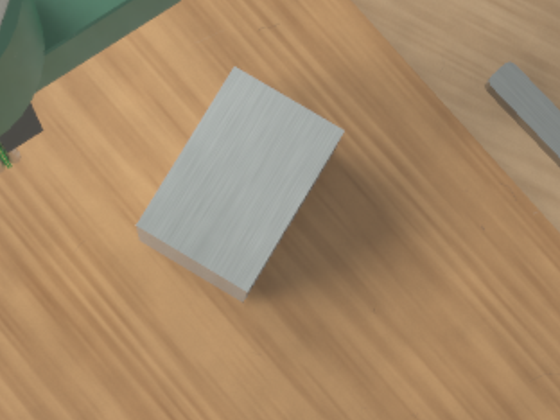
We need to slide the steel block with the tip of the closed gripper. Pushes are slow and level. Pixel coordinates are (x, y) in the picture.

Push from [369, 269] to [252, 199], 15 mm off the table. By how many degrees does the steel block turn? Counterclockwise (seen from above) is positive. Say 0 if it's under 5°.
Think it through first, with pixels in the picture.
In the picture, it goes mostly left.
The center of mass is at [238, 187].
The push's line passes through the center of mass.
Pushing left, through the center of mass, slides it with almost no turn.
Answer: 0
